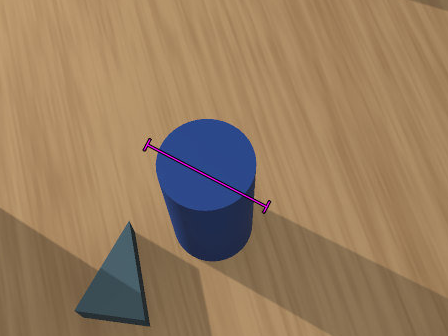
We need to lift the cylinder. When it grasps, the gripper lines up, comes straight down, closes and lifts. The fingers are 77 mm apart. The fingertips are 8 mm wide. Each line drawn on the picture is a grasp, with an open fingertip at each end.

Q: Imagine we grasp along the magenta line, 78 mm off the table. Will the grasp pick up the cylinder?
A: Yes
